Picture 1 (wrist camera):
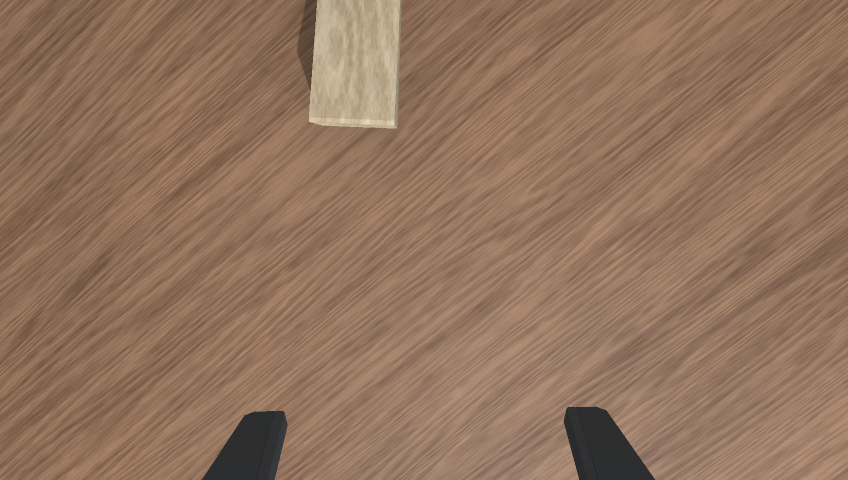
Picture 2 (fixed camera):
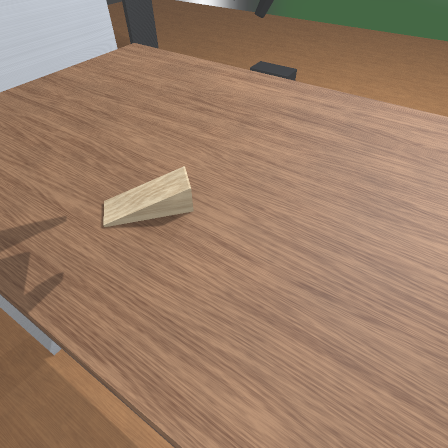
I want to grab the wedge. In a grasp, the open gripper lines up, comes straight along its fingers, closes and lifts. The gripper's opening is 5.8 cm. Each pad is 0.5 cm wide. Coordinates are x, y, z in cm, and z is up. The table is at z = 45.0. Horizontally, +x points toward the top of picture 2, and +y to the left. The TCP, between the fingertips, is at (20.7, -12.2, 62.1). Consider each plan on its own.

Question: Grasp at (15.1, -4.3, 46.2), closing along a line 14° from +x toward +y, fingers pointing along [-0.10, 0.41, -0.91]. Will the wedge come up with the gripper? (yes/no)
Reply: yes

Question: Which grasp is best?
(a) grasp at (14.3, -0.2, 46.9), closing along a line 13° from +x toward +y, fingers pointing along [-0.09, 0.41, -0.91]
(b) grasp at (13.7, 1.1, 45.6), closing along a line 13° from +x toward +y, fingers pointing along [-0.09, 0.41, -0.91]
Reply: (b)

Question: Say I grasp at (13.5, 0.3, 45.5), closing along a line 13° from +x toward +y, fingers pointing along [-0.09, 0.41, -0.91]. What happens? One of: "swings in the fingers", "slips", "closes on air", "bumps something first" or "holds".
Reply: holds

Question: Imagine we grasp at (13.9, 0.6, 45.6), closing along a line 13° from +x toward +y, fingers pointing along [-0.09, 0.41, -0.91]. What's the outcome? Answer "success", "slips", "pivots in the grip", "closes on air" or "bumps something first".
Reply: success

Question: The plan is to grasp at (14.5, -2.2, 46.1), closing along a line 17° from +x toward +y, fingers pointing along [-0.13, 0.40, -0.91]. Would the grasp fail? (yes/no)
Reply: no

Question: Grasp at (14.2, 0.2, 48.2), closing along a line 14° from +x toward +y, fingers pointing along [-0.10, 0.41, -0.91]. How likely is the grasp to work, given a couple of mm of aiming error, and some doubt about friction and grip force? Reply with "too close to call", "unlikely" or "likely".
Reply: unlikely

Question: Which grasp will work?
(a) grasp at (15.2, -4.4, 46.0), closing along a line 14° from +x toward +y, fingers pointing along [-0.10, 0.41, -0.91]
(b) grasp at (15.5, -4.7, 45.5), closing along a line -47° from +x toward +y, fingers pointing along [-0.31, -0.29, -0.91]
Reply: (a)
